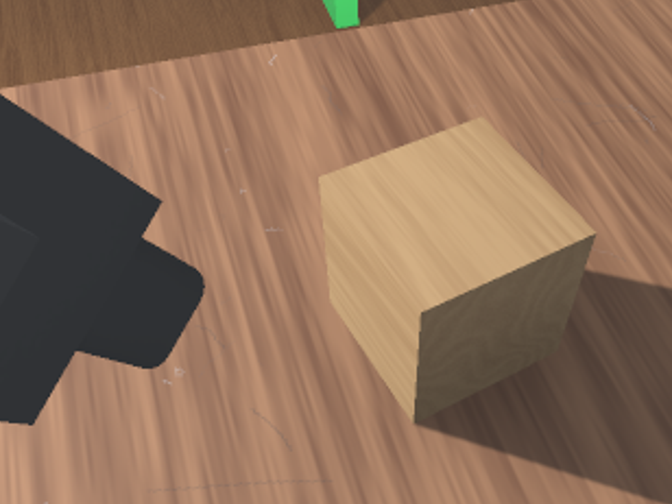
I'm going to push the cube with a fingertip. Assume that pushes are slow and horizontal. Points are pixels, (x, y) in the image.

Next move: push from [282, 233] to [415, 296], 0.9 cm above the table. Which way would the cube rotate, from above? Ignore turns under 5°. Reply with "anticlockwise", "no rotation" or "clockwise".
anticlockwise
